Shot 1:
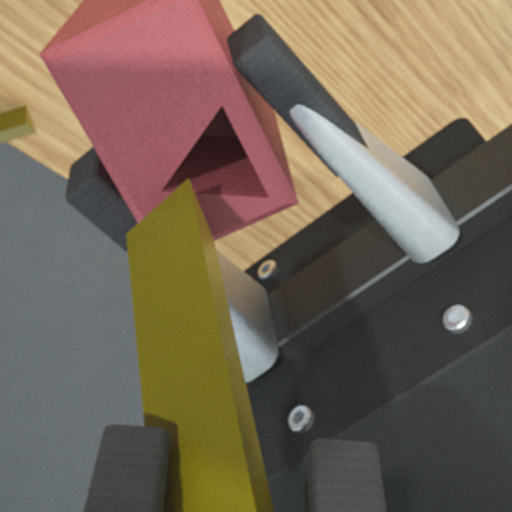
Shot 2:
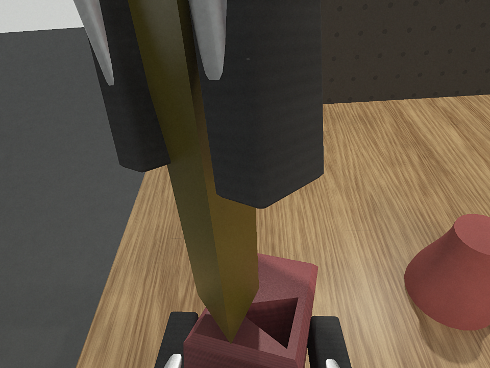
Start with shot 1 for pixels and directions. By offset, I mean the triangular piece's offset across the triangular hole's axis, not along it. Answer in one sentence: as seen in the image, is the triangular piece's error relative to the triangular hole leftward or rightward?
Its error is leftward.

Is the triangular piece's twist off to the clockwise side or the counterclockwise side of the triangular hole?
clockwise

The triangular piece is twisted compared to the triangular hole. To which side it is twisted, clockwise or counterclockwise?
Clockwise

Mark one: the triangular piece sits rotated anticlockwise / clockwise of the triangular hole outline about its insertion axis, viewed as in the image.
clockwise

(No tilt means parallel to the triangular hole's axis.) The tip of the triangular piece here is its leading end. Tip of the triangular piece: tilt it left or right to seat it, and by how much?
Right by 9°

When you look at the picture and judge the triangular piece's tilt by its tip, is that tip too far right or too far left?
The tip is too far left.

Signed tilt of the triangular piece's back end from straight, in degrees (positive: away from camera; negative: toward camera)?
+18°

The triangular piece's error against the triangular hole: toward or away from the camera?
Away

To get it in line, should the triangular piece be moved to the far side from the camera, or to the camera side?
To the camera side, 7.9 mm.
